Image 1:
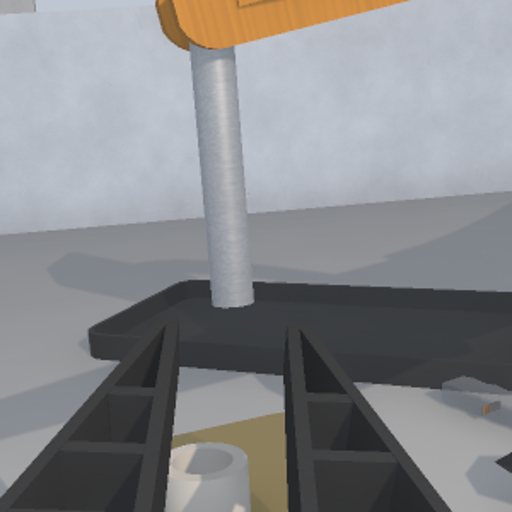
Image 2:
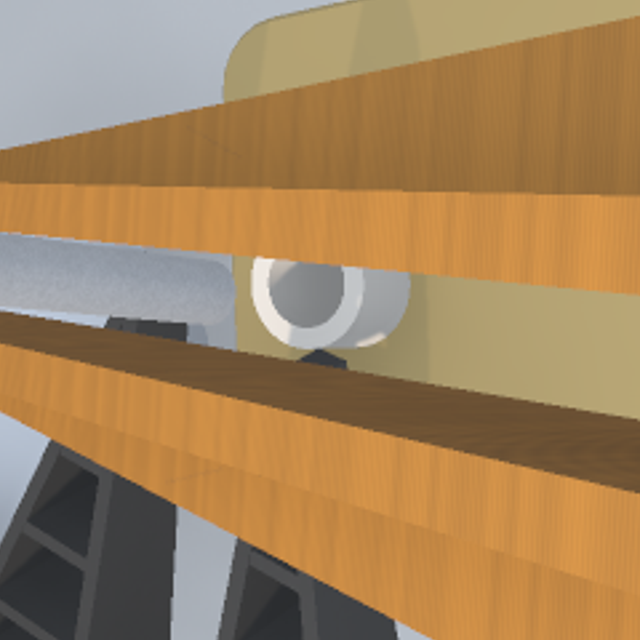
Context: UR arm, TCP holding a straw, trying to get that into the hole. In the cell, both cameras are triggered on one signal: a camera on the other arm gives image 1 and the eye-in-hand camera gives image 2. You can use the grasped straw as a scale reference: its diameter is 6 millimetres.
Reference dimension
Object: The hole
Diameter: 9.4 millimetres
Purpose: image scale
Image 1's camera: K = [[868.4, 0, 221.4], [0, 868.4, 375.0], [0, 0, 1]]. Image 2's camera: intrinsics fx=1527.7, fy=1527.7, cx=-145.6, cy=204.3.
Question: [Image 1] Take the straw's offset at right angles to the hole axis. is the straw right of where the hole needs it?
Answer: yes

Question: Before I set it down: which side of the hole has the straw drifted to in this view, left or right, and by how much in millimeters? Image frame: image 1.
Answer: Right, 6 millimeters

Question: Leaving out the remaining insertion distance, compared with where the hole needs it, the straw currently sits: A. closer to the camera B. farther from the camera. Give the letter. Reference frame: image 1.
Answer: B

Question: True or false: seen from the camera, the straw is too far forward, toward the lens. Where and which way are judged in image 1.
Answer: False

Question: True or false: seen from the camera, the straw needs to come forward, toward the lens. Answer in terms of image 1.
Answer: True

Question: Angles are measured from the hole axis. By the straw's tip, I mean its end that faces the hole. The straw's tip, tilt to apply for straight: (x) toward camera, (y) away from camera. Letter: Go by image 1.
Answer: y

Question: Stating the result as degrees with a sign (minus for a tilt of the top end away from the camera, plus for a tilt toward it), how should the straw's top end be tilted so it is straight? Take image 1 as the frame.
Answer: +3.7°

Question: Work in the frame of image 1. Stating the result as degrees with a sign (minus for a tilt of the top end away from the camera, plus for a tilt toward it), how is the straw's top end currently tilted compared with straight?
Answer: -3.7°
